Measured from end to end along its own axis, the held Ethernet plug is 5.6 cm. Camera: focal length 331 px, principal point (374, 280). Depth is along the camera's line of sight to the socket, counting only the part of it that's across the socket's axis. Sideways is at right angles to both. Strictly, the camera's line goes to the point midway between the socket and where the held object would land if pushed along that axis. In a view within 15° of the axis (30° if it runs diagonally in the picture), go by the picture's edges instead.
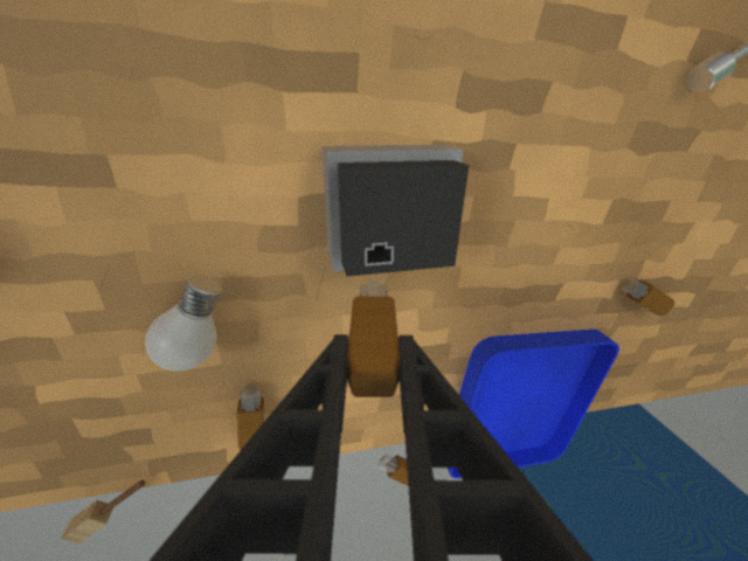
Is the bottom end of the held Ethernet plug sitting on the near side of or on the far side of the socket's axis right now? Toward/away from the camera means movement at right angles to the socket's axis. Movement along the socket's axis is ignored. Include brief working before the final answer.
Tip at (373, 290), socket at (379, 256)
Gap along the axis ≈ 15.3 mm
Pushed straight in, it lands at (366, 275)
Its miss has a component of 10.7 px to the far side
Scale that way ≈ 1.79 px/mm
Offset = 10.7 / 1.79 = 6.0 mm
Answer: Far side
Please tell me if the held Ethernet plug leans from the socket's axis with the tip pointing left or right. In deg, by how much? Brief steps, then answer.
Tip at (373, 290)
50 mm back along its center line: (373, 371)
If it were straight, that would be at (409, 364)
The difference has a component of 35.1 px left
At about 3.06 px/mm, that's 35.1 / 3.06 = 11.5 mm
Its tail end leans asin(11.5 / 50) = 13° that way, so its tip points right
Answer: Right, 13 degrees
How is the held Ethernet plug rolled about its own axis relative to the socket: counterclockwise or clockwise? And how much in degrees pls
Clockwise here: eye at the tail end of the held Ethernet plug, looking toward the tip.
Counterclockwise, 1 degree
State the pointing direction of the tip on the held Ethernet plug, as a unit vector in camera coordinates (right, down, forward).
[0.00, -0.50, 0.86]
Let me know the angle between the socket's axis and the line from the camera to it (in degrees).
28 degrees
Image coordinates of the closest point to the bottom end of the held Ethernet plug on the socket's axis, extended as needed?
(387, 269)
